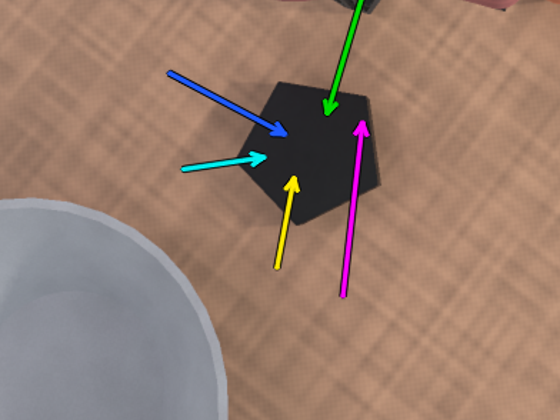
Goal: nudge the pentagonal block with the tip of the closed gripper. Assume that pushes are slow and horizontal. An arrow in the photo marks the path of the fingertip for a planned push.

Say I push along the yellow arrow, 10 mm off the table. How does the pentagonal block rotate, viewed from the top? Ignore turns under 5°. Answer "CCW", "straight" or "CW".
straight
